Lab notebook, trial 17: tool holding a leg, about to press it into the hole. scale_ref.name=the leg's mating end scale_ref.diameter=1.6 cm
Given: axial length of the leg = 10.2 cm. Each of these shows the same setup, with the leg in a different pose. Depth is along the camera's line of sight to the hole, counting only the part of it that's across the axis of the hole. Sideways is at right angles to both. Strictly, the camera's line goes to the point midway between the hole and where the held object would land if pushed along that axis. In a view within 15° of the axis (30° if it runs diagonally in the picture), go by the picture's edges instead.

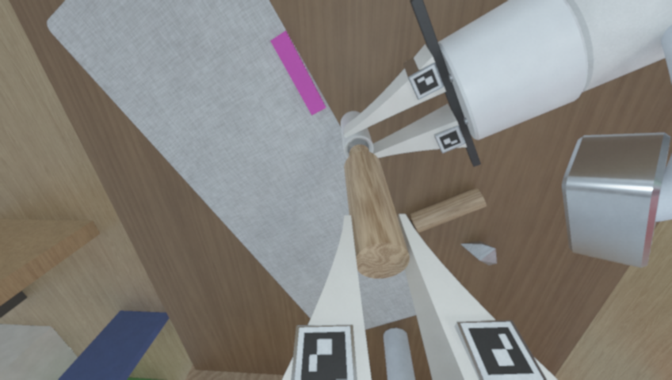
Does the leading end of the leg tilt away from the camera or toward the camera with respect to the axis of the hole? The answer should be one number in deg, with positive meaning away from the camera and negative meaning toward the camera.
0
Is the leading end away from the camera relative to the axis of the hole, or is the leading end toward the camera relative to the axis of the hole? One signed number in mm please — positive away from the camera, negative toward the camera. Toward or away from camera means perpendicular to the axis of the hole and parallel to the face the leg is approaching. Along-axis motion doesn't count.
0.0
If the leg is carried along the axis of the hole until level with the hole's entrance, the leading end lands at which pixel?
[358, 149]
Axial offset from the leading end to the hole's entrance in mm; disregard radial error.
6.0 mm

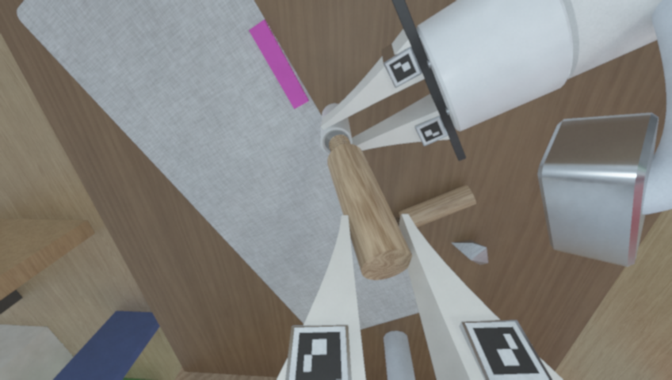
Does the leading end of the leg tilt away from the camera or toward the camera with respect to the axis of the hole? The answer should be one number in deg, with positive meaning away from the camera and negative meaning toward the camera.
-8
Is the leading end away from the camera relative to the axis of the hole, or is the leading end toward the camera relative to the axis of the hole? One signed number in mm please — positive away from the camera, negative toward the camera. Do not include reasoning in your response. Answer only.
0.2
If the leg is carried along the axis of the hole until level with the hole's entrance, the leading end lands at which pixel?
[339, 142]
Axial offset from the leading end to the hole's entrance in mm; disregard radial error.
1.7 mm

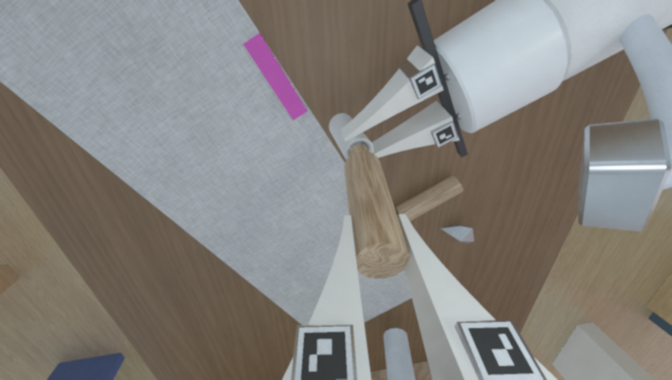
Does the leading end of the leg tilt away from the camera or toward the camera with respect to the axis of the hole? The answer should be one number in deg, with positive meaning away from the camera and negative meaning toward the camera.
7
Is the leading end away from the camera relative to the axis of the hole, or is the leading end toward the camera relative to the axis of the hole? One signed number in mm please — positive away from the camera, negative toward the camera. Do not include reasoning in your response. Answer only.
-2.1
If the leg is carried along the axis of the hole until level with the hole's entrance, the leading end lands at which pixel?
[357, 150]
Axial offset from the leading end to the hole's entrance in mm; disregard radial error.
4.2 mm

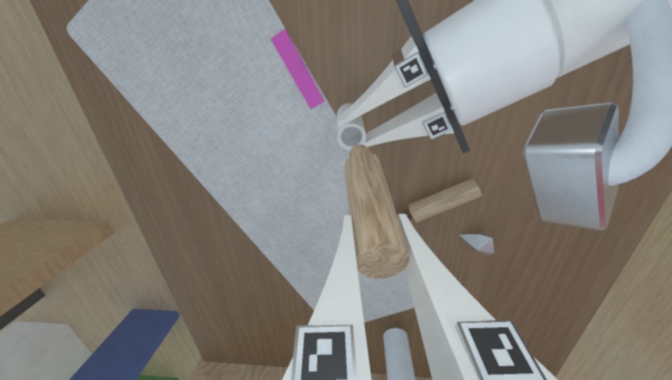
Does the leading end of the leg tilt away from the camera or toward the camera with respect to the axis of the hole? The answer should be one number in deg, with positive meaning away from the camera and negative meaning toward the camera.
-1
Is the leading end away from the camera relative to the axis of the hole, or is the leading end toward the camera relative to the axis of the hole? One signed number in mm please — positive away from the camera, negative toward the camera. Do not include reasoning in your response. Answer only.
3.7
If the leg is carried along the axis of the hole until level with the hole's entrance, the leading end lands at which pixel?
[357, 141]
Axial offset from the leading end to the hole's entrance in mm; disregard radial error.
22.7 mm

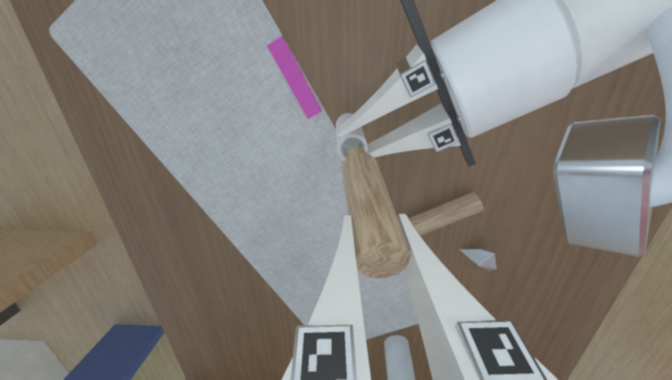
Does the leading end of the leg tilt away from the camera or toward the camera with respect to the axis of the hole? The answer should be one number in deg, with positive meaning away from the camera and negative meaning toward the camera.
-2
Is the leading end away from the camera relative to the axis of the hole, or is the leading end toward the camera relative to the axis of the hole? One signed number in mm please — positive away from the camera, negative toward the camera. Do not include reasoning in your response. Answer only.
2.7
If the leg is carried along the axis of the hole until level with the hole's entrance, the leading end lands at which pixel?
[355, 151]
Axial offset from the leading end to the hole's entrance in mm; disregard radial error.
6.1 mm

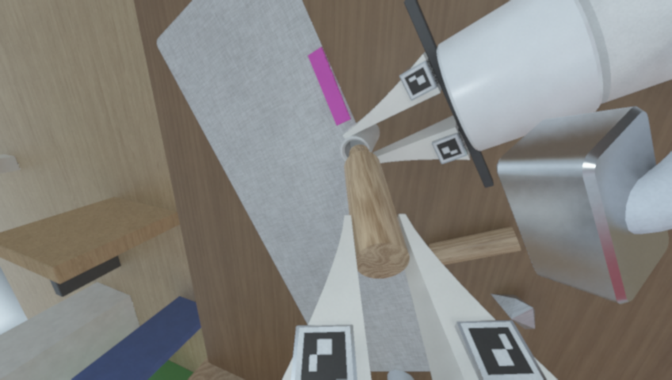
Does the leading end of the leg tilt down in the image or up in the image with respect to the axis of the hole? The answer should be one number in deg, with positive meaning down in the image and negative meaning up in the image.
-8
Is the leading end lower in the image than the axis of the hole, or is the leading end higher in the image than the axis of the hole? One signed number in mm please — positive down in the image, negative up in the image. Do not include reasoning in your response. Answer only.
0.3
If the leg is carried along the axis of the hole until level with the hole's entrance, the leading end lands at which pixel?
[359, 152]
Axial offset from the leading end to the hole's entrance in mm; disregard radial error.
2.5 mm

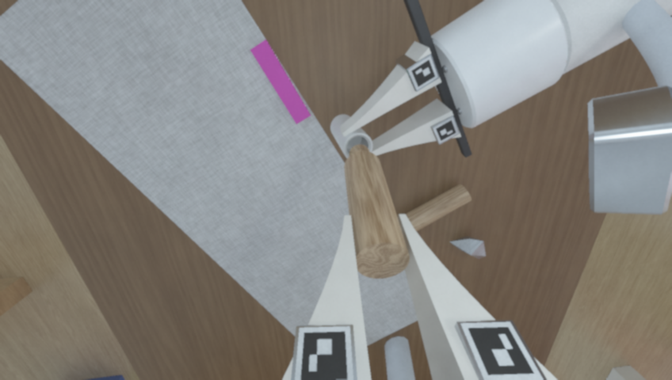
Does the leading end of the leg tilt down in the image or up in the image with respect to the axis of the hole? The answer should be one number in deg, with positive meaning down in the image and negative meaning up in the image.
-5
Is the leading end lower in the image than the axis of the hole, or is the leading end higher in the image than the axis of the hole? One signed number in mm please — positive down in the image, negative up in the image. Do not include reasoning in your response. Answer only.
2.9
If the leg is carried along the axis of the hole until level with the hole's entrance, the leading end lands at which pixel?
[357, 151]
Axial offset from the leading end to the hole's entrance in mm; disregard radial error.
4.0 mm

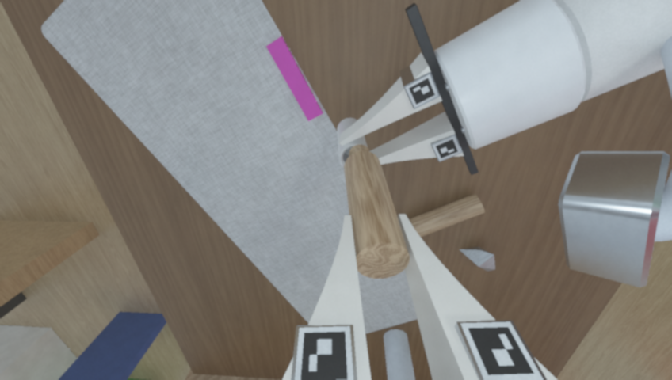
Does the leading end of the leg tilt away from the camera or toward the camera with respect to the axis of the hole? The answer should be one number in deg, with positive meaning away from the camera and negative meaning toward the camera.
0
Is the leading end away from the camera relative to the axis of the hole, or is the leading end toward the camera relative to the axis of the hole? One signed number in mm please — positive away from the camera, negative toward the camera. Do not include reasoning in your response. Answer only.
-3.3
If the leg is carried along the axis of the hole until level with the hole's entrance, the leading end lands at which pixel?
[359, 153]
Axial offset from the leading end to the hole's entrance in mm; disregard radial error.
0.2 mm
